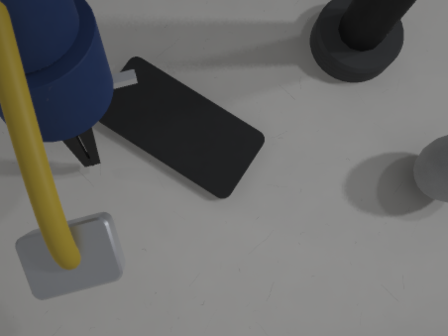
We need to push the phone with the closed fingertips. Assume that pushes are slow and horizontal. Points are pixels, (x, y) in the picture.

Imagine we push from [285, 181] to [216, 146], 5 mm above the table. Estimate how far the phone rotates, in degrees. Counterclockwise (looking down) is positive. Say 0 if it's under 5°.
0
